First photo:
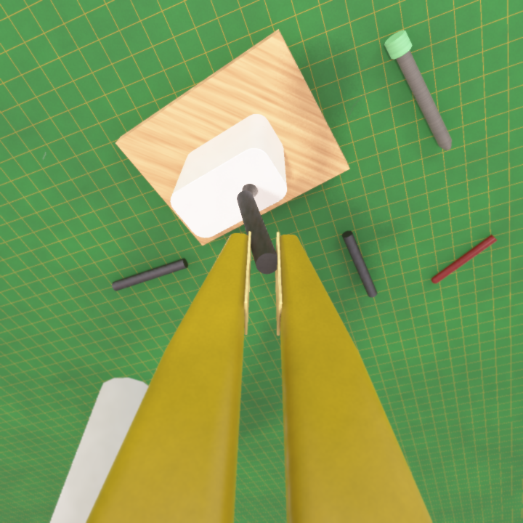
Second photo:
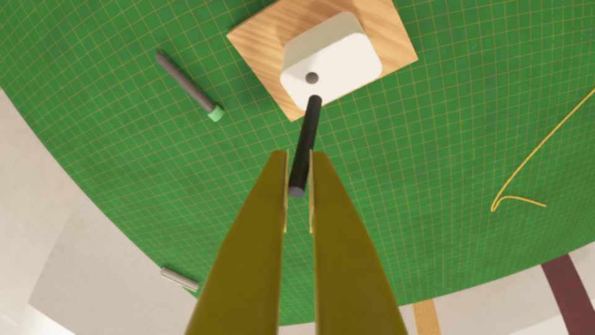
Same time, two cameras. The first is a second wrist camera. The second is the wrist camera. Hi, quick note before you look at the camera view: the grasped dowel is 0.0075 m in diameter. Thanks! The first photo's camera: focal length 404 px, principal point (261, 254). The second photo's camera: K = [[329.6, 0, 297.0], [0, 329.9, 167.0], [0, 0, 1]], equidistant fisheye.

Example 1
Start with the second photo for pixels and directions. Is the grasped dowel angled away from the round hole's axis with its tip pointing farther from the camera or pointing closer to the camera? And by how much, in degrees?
8° closer
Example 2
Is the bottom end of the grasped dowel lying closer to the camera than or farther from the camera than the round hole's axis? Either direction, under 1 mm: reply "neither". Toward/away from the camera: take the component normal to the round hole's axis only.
farther
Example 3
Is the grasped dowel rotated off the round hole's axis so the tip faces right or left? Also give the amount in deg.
10° right
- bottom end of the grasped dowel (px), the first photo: (245, 198)
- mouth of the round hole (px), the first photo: (249, 191)
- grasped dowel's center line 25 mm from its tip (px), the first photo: (252, 219)
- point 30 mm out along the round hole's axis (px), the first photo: (247, 224)
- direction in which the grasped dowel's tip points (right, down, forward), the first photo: [-0.15, -0.46, 0.88]
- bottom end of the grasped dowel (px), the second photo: (315, 100)
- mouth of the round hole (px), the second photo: (312, 78)
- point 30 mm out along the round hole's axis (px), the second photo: (313, 104)
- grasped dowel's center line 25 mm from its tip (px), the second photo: (308, 131)
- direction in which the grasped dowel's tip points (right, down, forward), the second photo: [0.17, -0.75, 0.64]
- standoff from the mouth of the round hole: 16.7 mm
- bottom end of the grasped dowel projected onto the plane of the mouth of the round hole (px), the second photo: (314, 86)
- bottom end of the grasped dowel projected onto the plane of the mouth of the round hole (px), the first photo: (246, 181)
